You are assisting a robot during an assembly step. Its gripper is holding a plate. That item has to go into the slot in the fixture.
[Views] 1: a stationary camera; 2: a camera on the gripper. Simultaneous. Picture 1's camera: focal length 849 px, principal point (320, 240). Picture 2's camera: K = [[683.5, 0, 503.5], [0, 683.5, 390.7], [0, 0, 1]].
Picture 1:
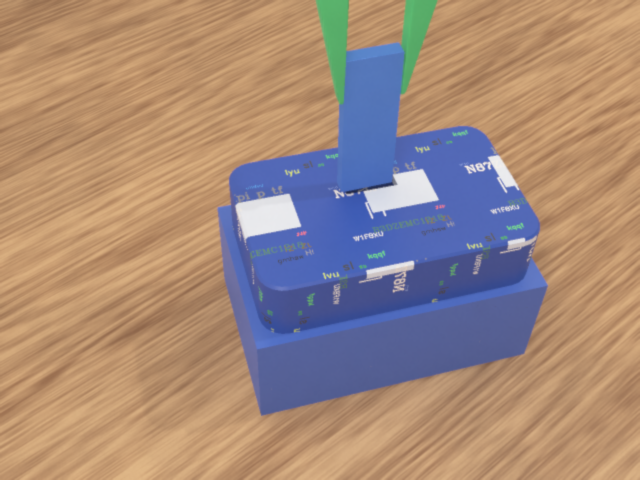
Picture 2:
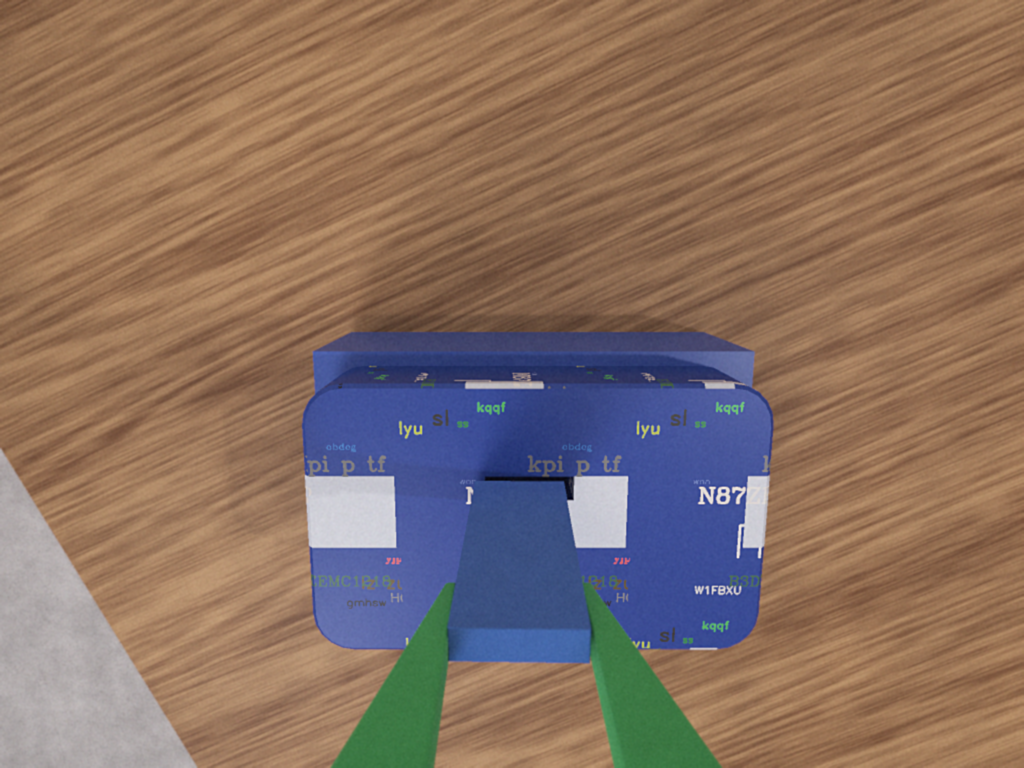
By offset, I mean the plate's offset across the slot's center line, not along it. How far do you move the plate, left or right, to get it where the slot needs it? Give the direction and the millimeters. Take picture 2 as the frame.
2.9 mm right
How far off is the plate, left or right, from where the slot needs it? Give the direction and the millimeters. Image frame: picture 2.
2.9 mm left
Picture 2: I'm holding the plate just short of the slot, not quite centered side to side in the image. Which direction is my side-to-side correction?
Rightward.
